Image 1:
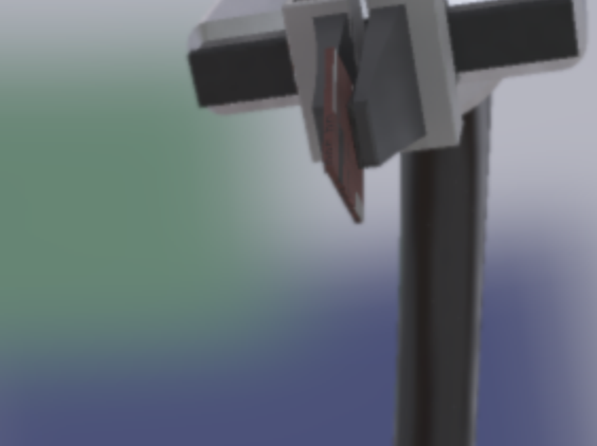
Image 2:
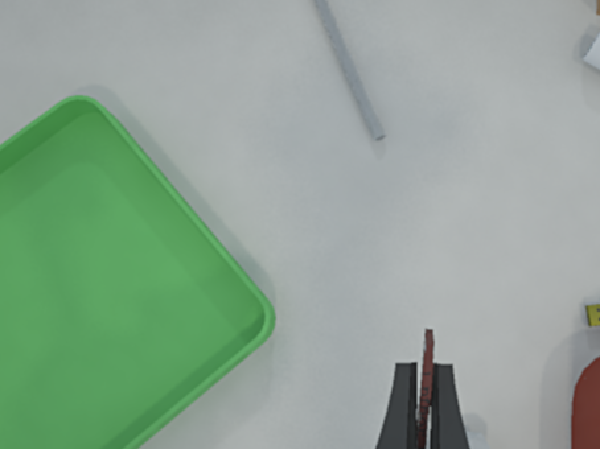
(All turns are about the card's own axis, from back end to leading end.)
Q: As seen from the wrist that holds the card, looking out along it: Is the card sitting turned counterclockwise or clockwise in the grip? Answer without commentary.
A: clockwise
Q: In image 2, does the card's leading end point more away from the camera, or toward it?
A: away
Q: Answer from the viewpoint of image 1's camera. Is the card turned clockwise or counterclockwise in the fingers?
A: counterclockwise
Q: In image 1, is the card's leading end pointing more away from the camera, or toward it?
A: toward
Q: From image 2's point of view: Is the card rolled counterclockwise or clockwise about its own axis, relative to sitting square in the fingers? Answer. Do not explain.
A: clockwise
